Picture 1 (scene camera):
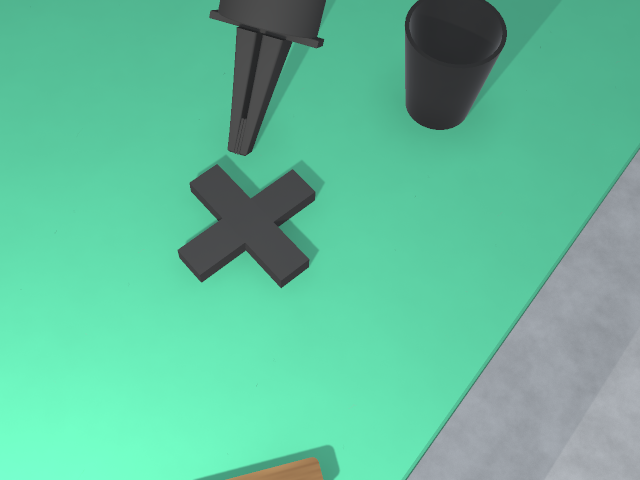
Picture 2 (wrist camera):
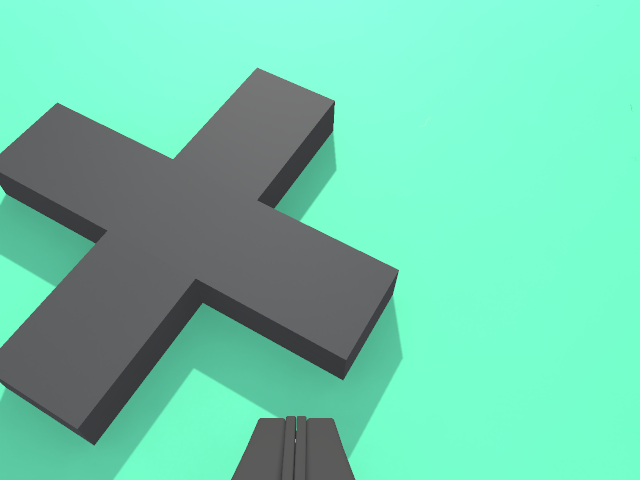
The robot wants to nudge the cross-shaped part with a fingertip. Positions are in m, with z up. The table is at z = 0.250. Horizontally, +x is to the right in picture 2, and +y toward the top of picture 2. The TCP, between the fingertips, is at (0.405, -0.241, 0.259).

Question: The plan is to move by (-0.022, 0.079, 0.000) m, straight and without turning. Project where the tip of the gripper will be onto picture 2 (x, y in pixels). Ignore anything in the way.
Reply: (224, 166)

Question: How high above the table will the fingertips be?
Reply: 0.009 m

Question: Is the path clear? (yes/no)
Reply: no

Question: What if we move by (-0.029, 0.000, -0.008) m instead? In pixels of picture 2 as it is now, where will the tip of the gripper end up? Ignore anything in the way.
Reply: (168, 459)

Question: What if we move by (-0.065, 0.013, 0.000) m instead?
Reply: (12, 391)
